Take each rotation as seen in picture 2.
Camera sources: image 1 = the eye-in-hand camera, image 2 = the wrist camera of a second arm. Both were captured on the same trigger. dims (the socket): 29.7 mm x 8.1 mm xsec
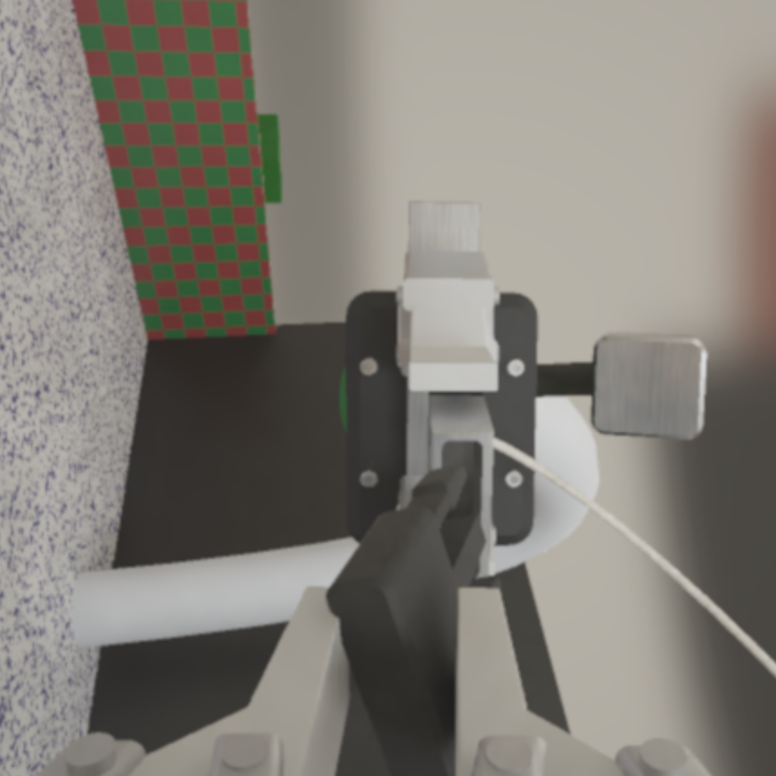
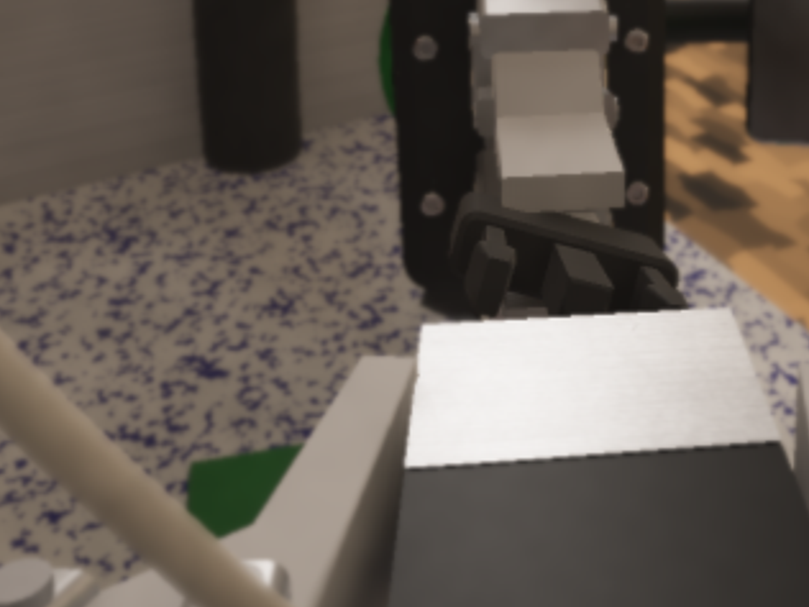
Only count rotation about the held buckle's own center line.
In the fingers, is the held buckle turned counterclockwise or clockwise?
Clockwise
